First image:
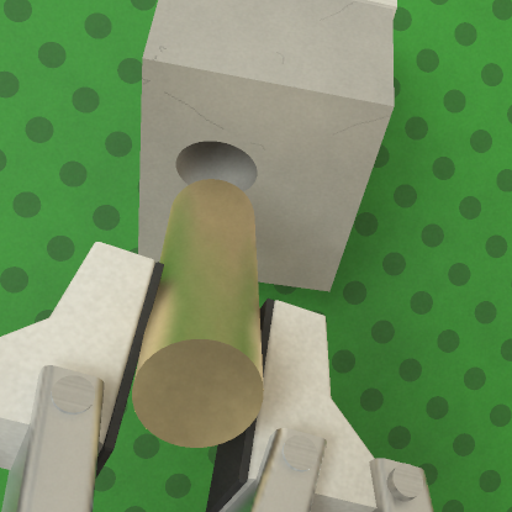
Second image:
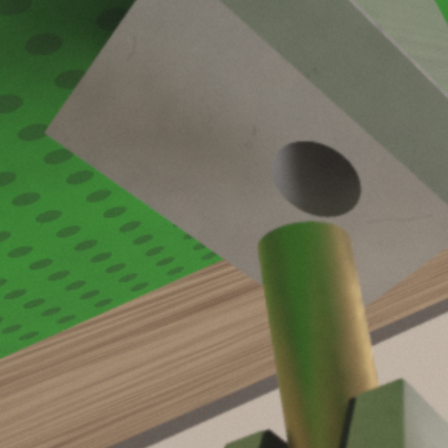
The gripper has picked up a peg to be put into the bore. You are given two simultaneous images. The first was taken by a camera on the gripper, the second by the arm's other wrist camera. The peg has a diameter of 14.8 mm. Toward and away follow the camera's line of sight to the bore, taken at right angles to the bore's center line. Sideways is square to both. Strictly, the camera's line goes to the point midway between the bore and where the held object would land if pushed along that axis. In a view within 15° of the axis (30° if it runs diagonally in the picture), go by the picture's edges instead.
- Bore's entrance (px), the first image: (216, 169)
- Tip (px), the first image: (212, 218)
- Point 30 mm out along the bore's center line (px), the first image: (195, 298)
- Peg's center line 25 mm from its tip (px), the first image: (208, 276)
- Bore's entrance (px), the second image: (316, 180)
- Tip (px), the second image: (304, 245)
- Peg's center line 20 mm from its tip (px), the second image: (324, 358)
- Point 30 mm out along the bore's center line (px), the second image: (262, 297)
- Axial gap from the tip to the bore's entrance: 14.3 mm
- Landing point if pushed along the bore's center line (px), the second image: (327, 194)
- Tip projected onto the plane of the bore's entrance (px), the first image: (222, 160)
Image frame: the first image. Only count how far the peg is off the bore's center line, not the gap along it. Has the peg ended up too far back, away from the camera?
No
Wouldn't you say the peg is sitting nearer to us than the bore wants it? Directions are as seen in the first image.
Yes
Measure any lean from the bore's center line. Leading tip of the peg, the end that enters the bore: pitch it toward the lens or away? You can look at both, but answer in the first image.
Toward the lens
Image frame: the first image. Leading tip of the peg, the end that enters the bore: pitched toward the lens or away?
Away
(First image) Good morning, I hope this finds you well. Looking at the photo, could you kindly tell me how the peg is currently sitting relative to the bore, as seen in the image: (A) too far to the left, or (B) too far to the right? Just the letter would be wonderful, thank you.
B
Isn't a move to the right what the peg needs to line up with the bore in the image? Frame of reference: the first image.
No
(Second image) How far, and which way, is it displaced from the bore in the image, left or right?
2.5 mm right
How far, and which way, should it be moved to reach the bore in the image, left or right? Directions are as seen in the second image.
2.5 mm left
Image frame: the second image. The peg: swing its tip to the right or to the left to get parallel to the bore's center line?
Right
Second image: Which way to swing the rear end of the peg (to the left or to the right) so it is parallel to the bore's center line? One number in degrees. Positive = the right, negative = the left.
-28
